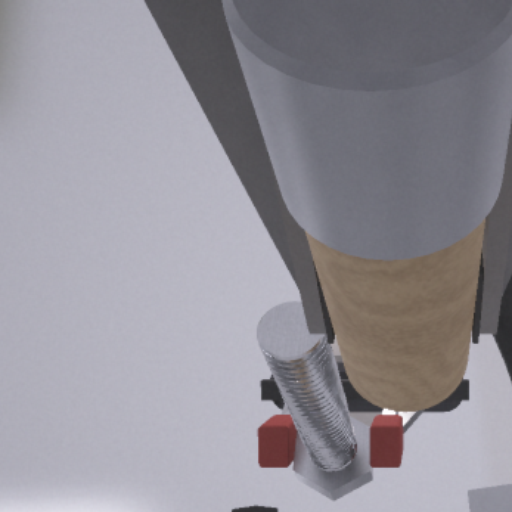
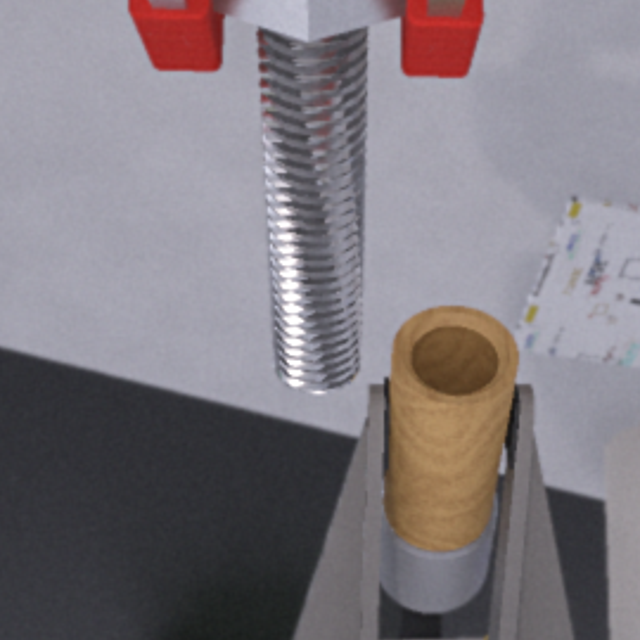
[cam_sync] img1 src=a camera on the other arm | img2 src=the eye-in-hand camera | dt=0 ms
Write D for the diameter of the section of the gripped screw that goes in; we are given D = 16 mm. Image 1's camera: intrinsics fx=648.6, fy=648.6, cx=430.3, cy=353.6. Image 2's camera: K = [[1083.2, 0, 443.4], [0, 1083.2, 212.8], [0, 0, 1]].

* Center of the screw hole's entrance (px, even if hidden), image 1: [406, 353]
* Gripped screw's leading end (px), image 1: [290, 328]
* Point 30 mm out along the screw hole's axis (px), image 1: [410, 407]
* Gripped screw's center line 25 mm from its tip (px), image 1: [308, 379]
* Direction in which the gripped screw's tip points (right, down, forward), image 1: [0.00, -0.49, -0.87]
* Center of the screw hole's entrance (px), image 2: [455, 352]
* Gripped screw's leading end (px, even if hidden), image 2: [317, 363]
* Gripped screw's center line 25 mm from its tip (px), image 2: [316, 259]
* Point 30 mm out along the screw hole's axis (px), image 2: [468, 244]
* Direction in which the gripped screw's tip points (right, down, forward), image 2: [-0.06, 0.77, 0.63]
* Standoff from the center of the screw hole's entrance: 0.0109 m
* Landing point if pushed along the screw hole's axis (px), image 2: [318, 400]
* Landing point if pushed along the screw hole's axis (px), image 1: [280, 304]

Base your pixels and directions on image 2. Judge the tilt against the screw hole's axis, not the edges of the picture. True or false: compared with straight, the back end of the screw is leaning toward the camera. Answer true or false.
false

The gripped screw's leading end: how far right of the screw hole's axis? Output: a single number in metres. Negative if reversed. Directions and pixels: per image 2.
-0.0257

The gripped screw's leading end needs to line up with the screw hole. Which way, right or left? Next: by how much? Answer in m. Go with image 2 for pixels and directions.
0.0257 m right

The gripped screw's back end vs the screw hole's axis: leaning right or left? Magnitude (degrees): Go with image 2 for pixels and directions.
0°

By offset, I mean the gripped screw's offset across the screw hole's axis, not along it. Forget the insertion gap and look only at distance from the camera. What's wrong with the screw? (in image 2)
Too close to the camera.
